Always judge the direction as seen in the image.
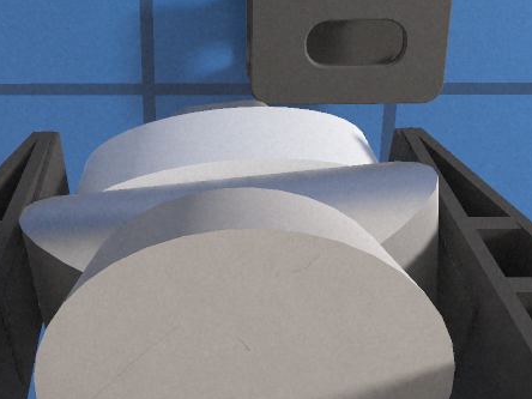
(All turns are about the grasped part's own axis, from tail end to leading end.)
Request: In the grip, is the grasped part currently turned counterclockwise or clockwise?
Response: Counterclockwise
